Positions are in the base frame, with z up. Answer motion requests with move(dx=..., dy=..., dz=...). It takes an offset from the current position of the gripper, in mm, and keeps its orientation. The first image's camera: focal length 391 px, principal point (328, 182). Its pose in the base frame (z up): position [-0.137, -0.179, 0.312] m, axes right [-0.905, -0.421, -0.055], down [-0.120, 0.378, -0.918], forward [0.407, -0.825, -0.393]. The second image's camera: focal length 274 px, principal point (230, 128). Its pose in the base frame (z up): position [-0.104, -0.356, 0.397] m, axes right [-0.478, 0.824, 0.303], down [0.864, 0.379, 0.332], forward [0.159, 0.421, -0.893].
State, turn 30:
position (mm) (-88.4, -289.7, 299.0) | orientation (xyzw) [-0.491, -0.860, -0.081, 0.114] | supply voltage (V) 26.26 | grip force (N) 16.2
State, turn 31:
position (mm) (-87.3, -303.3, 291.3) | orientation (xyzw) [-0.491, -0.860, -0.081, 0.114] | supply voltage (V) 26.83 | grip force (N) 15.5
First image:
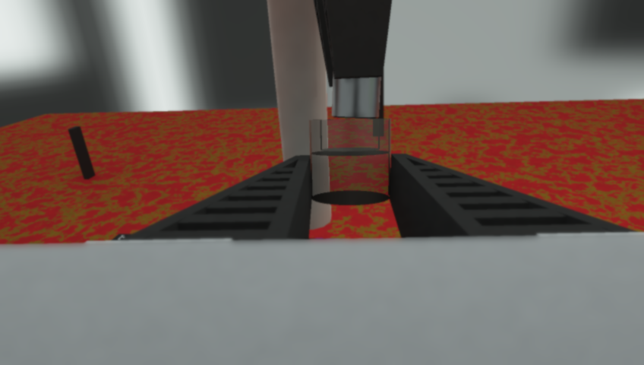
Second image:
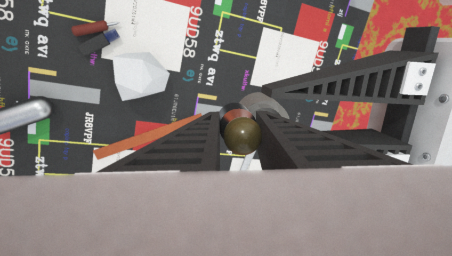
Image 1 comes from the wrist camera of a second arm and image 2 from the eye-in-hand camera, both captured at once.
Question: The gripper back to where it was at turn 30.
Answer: move(dx=-1.1, dy=13.6, dz=7.7)
